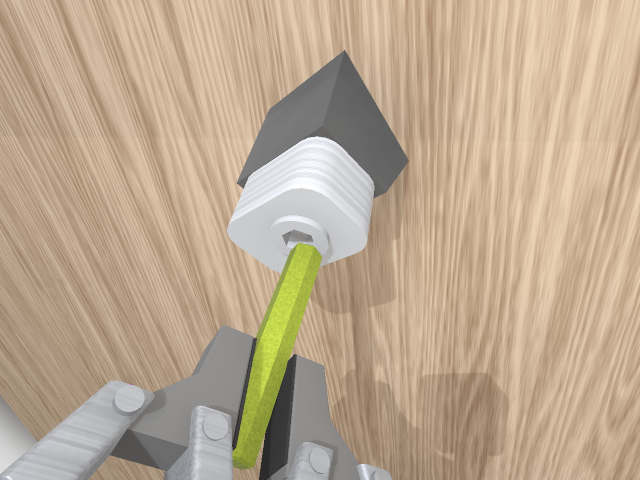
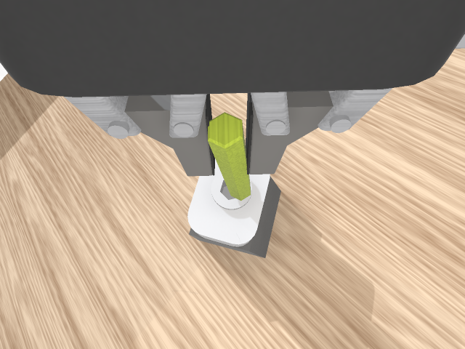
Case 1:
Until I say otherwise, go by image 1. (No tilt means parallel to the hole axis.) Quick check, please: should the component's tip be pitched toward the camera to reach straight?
Yes
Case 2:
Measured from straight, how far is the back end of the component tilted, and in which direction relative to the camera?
3°, toward the camera
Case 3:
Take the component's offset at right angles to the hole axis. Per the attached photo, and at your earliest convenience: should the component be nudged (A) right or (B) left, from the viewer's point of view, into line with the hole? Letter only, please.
B
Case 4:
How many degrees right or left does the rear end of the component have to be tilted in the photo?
5° right.
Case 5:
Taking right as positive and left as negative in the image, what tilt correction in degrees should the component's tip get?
-5°
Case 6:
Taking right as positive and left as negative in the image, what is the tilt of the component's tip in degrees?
5°
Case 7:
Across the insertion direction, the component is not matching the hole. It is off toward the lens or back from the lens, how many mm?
Back from the lens, 2.3 mm.
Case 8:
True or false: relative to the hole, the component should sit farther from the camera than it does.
False
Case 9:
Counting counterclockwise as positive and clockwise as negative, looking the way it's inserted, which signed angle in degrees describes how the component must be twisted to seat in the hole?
-17°
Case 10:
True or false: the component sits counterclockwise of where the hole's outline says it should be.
True.
